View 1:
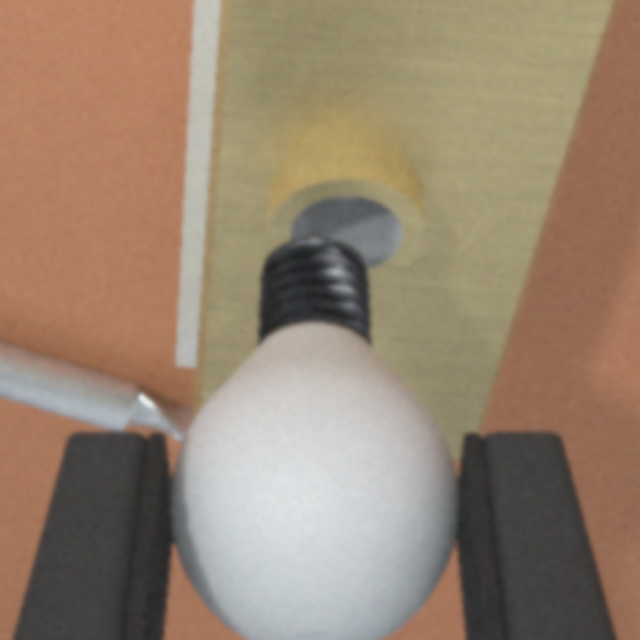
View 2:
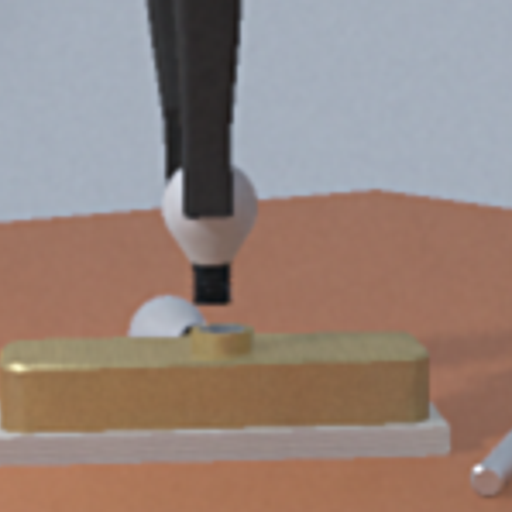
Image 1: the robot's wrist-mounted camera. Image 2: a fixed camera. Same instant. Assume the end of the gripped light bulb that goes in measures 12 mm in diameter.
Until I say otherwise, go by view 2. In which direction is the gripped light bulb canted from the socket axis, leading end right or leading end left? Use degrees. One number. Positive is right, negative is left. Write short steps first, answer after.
Leading end at (212, 303)
20 mm back along its center line: (211, 232)
If it were straight, that would be at (211, 232)
The difference has a component of 0.0 px right
At about 3.57 px/mm, that's 0.0 / 3.57 = 0.0 mm
Its back end leans asin(0.0 / 20) = 0° that way
Final answer: 0
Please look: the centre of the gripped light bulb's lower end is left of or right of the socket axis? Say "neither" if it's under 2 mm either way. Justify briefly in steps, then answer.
Leading end at (212, 303), socket at (222, 328)
Gap along the axis ≈ 8.1 mm
Pushed straight in, it lands at (212, 331)
Its miss has a component of 9.4 px left
Scale that way ≈ 3.52 px/mm
Offset = 9.4 / 3.52 = 2.7 mm
Final answer: left
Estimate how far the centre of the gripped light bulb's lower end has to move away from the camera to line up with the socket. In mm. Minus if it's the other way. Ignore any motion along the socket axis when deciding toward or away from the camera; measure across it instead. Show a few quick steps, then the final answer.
View 2: leading end at (212, 303), socket at (222, 328)
View 1: leading end at (314, 270), socket at (346, 235)
Let g be the gap along the axis, d the offset away from view 2's camera, and s the offset to the right in view 2
s ≈ -2.7 mm
In view 2 it looks 7.3 mm out along the axis: 0.98 g + 0.18 d = 7.3
In view 1 it looks -3.5 mm across the axis (right is positive): 0.98 d - 0.19 s = -3.5
Solving: g = 8.2 mm, d = -4.1 mm
Final answer: 4.1
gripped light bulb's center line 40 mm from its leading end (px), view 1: (314, 632)
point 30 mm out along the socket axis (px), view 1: (352, 465)
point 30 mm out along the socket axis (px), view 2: (220, 224)
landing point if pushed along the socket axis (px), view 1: (314, 215)
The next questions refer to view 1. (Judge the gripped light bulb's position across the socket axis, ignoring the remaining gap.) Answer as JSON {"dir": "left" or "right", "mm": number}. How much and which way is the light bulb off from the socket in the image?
{"dir": "left", "mm": 3.6}
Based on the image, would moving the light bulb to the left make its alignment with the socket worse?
Yes
